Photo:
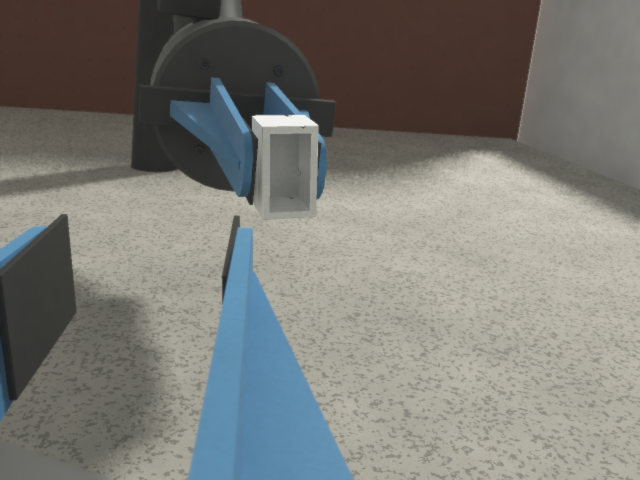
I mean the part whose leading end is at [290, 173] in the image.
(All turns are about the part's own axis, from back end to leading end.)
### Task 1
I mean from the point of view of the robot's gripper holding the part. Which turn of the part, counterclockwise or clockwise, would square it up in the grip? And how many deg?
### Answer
counterclockwise, 5 degrees

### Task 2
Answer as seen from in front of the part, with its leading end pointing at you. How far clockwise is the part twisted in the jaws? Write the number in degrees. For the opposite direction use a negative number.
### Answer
-5

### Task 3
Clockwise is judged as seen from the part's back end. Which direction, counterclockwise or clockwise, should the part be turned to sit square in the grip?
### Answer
counterclockwise
